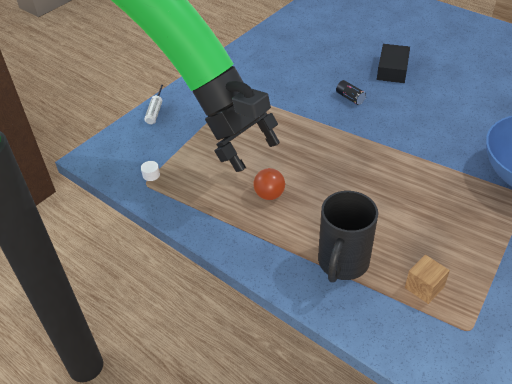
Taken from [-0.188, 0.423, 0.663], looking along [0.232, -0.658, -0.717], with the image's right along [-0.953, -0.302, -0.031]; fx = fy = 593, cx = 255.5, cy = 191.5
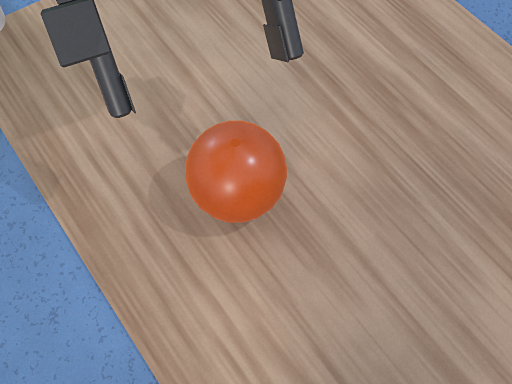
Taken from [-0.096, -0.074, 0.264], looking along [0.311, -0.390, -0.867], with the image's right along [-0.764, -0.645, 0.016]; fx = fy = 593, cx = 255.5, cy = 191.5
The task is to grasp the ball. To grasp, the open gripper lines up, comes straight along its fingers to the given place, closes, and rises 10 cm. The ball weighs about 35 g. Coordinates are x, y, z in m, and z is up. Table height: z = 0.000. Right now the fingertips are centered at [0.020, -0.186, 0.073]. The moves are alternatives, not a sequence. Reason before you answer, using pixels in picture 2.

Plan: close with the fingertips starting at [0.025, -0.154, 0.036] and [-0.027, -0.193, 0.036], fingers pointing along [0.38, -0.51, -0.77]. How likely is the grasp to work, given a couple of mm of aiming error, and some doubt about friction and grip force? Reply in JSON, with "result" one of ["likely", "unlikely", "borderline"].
Open fingertips: [156, 174] and [300, 183]
Their height above the table: 0.036 m
Way in: clear.
The fingers overlap it by 0.007 m from their tips.
They meet a corner or a slope.
That's too steep for friction to hold.
Answer: {"result": "unlikely"}

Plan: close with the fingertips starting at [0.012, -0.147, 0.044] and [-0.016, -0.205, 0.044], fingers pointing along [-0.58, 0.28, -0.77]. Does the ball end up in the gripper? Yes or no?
Open fingertips: [162, 193] and [299, 142]
Their height above the table: 0.044 m
Way in: clear.
The fingers overlap it by 0.012 m from their tips.
They meet a corner or a slope.
That's too steep for friction to hold.
Answer: No
